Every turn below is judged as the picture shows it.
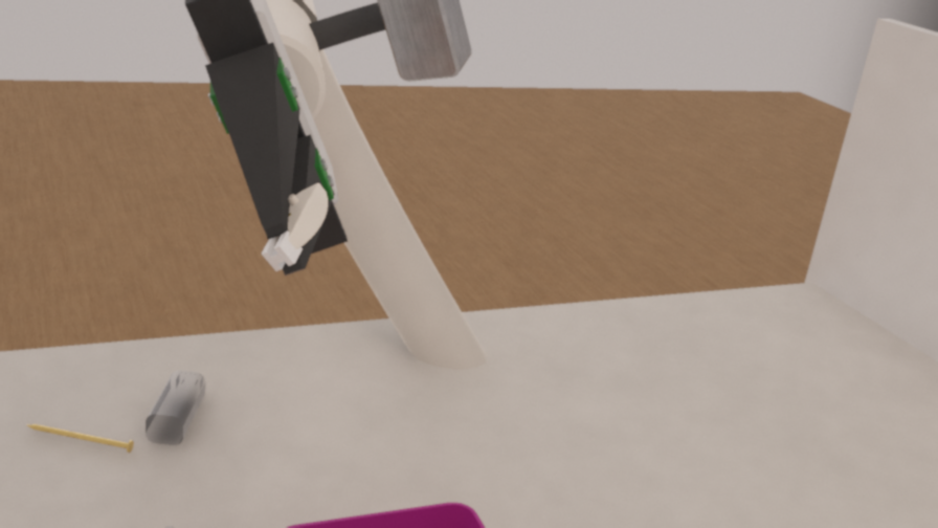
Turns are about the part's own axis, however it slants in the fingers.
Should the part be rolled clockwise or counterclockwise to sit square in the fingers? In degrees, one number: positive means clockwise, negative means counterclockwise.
17

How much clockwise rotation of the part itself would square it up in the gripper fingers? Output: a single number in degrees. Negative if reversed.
17
